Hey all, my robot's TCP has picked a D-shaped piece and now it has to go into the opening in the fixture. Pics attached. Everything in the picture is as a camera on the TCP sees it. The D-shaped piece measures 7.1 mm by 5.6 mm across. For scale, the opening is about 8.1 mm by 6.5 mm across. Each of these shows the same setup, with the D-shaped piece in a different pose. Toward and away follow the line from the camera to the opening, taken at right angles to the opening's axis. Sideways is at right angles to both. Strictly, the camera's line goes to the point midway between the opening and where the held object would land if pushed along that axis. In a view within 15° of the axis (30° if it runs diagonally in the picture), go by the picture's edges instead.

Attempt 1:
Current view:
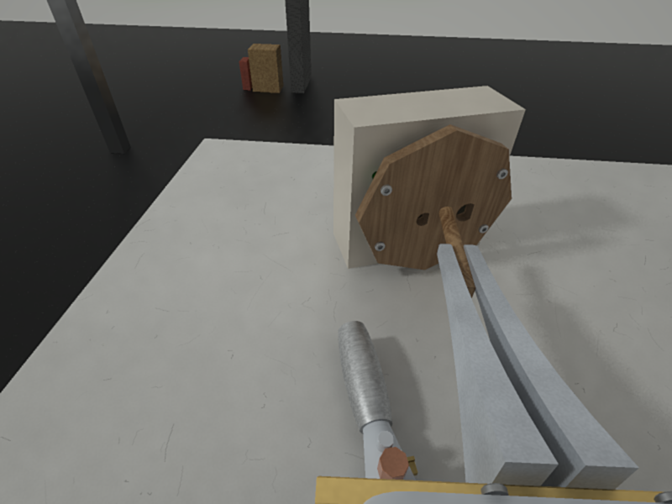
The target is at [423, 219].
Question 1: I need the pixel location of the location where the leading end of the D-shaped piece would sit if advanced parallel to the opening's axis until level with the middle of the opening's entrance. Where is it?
[439, 203]

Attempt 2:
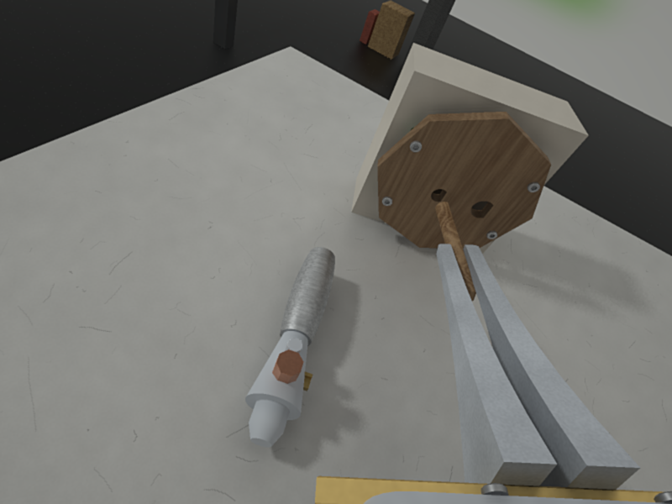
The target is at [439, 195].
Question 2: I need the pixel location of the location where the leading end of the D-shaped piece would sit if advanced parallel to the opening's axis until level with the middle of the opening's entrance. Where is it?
[441, 192]

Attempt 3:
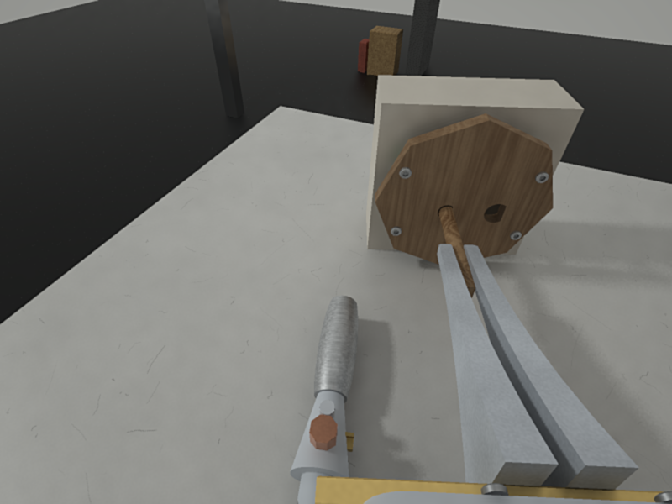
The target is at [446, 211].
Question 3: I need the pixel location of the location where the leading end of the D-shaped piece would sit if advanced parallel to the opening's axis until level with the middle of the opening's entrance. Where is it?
[446, 211]

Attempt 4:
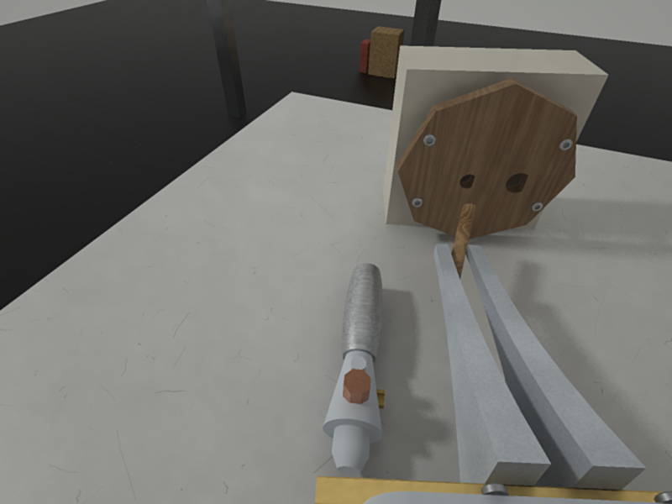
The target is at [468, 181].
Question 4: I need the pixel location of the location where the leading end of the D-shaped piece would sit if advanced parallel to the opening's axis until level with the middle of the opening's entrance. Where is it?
[464, 193]
